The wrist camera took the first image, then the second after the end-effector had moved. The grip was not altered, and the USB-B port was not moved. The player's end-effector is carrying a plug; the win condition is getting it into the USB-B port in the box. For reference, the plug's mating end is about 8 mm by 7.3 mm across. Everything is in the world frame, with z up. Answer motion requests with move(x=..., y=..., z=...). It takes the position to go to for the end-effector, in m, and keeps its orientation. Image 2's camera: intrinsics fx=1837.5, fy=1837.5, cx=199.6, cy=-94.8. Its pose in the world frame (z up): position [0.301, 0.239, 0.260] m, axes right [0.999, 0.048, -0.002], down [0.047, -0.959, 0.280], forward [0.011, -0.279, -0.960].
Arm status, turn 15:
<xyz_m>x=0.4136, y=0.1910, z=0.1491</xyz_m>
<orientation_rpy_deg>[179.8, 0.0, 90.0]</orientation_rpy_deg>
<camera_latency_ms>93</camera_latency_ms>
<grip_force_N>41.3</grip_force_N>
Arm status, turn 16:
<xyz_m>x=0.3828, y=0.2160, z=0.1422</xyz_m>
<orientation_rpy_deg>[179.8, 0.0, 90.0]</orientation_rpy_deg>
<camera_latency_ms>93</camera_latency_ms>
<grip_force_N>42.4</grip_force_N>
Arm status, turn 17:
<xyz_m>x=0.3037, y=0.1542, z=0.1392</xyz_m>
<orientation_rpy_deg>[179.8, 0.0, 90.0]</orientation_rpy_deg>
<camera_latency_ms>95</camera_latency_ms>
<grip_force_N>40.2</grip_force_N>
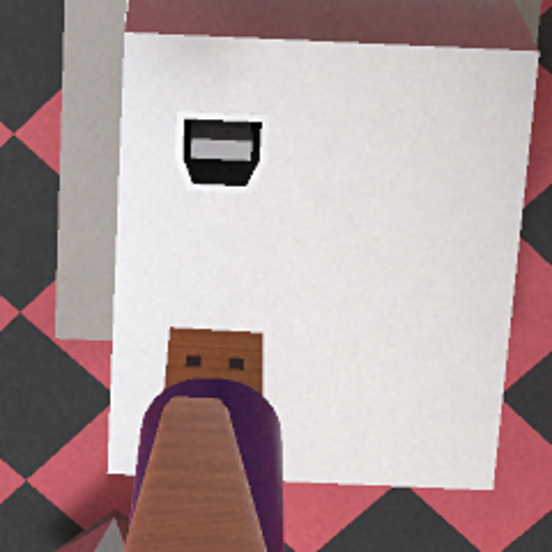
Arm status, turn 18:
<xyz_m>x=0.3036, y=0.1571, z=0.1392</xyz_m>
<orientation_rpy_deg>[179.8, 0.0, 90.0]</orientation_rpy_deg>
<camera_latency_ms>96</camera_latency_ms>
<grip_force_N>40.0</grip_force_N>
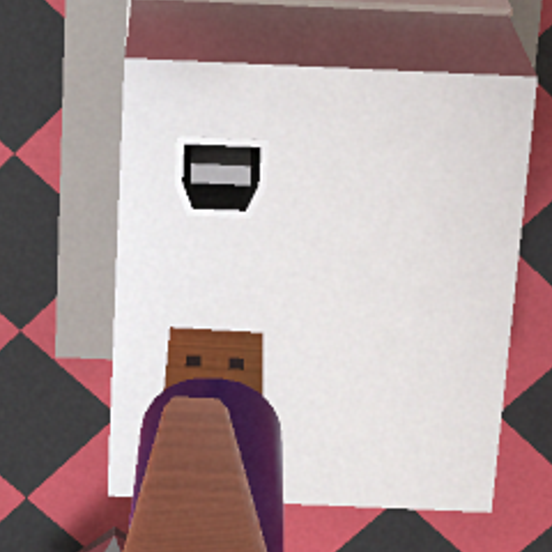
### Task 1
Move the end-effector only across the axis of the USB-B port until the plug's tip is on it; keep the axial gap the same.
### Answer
move(x=0.3045, y=0.1571, z=0.1392)
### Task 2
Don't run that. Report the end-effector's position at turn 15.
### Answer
x=0.4136, y=0.1910, z=0.1491
